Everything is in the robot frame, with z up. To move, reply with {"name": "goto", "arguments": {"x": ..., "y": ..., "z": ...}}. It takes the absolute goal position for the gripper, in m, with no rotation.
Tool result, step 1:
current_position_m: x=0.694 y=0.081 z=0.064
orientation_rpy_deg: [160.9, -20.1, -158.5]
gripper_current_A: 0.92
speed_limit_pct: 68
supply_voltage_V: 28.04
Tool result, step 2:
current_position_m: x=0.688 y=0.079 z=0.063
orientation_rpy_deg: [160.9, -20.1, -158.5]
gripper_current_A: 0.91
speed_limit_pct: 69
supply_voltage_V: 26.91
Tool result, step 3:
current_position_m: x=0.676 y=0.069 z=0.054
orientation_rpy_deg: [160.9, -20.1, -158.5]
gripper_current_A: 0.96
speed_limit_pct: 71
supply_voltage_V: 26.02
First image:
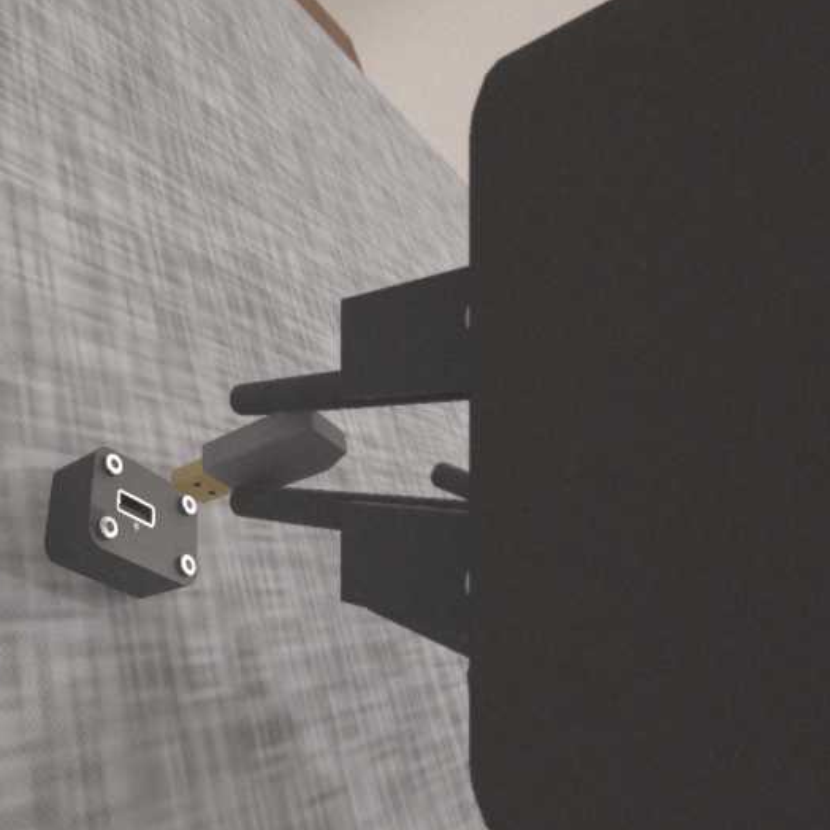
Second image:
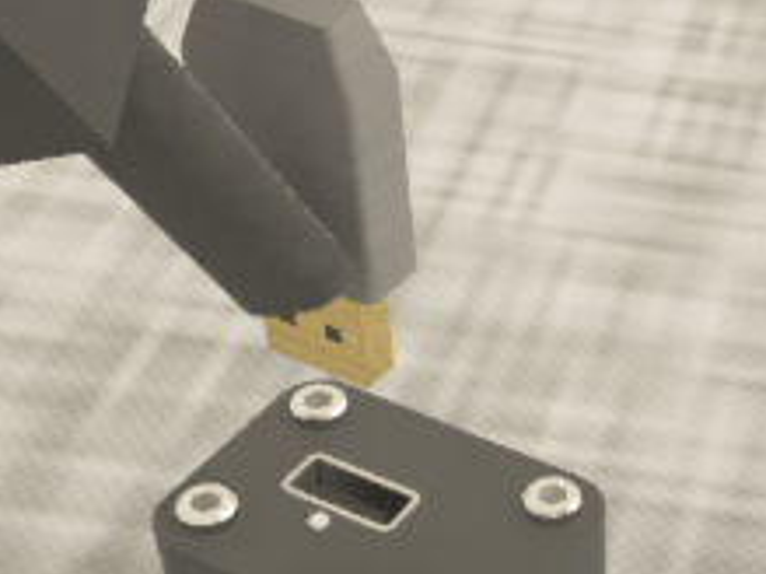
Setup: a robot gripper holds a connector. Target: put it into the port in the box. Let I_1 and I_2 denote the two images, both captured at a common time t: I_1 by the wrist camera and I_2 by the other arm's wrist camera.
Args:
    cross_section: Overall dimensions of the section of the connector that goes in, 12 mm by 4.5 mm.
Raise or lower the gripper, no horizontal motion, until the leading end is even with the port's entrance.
{"name": "goto", "arguments": {"x": 0.676, "y": 0.069, "z": 0.036}}
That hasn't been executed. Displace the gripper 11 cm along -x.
{"name": "goto", "arguments": {"x": 0.566, "y": 0.069, "z": 0.054}}
